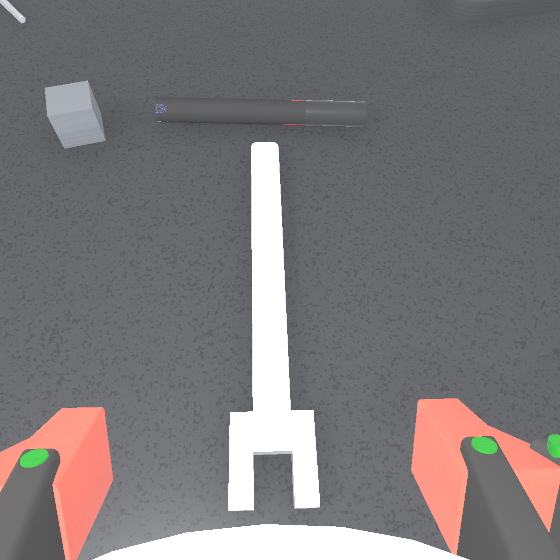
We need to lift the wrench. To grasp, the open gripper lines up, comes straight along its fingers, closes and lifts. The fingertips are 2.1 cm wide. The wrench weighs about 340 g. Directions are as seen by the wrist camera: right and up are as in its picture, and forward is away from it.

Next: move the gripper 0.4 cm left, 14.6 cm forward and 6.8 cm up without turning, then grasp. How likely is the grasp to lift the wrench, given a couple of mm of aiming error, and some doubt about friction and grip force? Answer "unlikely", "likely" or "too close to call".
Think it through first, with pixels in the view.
Open fingertips: (201, 229) and (330, 228)
Their height above the table: 1.4 cm
Way in: clear.
The fingers overlap it by 0.6 cm from their tips.
Width at the pads: 1.7 cm
Once gripped, the pads press on it head-on.
Weight: about 340 g
Center of mass: (268, 307)
The pads can hold that.
Answer: likely
